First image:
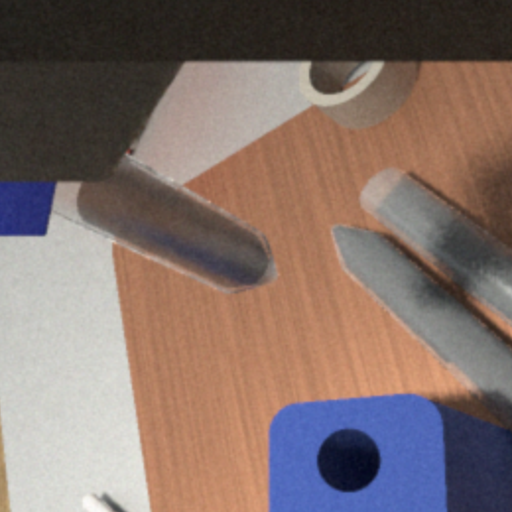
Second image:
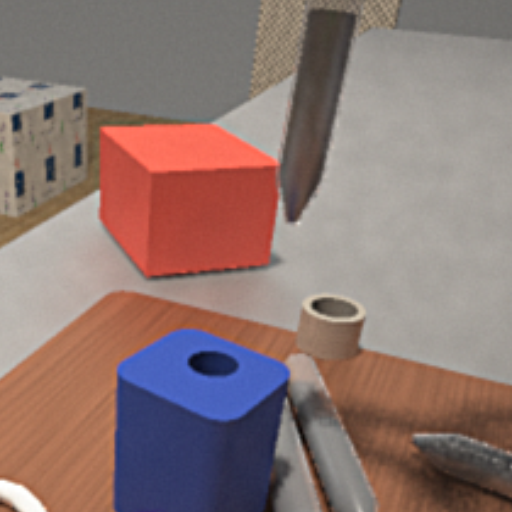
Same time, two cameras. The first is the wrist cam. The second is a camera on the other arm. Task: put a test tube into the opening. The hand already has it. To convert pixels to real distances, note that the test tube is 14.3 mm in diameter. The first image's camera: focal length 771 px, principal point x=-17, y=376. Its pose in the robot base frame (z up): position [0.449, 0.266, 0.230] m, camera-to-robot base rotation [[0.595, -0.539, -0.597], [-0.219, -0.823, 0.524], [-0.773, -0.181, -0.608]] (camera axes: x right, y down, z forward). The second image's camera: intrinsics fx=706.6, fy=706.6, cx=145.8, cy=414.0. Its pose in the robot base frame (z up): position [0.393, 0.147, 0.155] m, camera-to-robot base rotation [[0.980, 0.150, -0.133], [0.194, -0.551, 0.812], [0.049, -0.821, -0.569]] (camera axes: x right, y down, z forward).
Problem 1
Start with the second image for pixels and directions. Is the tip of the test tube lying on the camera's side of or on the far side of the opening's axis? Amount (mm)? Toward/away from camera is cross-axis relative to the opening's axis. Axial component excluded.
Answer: 31.9 mm to the far side
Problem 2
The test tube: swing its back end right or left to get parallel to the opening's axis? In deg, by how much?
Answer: 2 degrees left
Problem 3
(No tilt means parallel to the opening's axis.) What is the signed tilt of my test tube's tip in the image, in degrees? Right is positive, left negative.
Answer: -2°
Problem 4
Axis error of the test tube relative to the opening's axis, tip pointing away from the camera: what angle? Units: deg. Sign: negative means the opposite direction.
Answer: 1
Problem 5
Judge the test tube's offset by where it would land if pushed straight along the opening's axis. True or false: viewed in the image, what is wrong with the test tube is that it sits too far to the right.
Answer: True
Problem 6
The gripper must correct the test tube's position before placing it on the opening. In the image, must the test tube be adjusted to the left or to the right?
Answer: To the left
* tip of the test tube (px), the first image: x=270, y=276
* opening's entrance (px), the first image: x=347, y=460
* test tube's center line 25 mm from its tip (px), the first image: x=204, y=242
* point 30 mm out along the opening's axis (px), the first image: x=278, y=443
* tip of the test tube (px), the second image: x=290, y=223
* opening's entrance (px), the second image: x=212, y=363
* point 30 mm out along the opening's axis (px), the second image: x=224, y=266
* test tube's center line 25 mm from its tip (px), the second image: x=308, y=136
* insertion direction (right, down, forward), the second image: [-0.05, 0.82, 0.57]
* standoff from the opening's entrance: 32.9 mm
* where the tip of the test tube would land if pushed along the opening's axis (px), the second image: x=274, y=321
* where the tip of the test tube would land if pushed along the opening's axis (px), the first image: x=344, y=312
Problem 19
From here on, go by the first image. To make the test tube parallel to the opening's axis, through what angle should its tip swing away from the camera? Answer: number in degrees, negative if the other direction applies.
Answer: -2
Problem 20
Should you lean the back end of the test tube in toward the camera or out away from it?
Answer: away
